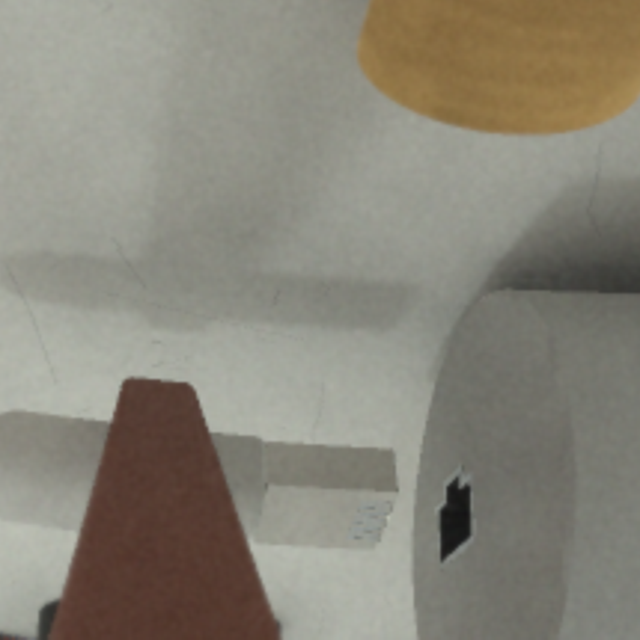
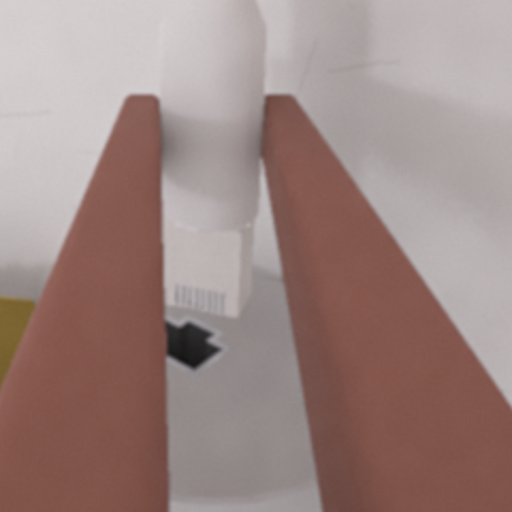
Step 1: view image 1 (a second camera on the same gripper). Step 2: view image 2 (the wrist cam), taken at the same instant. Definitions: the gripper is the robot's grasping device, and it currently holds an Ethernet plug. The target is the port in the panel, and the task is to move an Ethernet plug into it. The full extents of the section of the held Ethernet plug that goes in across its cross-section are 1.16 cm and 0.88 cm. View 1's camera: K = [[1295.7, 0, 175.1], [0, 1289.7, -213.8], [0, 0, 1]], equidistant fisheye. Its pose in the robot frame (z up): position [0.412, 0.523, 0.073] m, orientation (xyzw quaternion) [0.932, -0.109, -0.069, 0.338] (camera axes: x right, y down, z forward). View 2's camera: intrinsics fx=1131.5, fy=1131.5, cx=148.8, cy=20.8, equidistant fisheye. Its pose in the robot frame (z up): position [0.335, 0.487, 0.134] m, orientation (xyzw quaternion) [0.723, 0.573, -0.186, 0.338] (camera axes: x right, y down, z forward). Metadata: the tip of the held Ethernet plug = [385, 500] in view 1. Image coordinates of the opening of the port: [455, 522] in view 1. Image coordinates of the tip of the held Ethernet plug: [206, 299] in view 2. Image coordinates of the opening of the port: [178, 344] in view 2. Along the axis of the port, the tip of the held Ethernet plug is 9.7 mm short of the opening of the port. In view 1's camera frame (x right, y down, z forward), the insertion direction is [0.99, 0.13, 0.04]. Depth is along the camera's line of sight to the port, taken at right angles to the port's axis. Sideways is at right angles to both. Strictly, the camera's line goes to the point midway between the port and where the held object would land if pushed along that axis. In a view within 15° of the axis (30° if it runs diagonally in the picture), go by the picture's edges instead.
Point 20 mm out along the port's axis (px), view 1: [291, 517]
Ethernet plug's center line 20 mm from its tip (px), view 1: [213, 489]
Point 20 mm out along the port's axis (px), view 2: [181, 235]
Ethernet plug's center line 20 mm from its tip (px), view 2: [210, 181]
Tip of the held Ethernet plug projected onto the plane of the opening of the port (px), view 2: [204, 350]
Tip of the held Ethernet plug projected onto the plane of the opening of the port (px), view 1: [465, 502]
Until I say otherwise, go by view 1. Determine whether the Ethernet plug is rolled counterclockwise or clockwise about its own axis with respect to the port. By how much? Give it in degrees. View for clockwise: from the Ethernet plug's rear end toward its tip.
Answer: 20 deg counterclockwise
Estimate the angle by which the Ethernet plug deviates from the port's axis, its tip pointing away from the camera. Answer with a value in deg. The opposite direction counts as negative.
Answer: -2
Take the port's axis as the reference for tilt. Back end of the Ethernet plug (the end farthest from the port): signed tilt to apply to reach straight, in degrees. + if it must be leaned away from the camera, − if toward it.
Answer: -2°
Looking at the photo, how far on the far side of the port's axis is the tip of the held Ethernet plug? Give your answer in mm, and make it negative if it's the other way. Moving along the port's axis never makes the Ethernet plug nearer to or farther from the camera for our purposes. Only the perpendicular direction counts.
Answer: -3.4
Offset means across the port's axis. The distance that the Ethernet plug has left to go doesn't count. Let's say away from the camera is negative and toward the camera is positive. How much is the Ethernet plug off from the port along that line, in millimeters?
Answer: +3.4 mm
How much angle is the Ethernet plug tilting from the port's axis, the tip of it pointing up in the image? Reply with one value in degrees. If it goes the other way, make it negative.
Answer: -1
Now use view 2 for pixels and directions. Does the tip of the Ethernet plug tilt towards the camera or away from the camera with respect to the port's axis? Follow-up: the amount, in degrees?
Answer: 2 deg towards
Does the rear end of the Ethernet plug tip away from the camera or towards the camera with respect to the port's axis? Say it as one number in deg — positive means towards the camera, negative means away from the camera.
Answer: -2
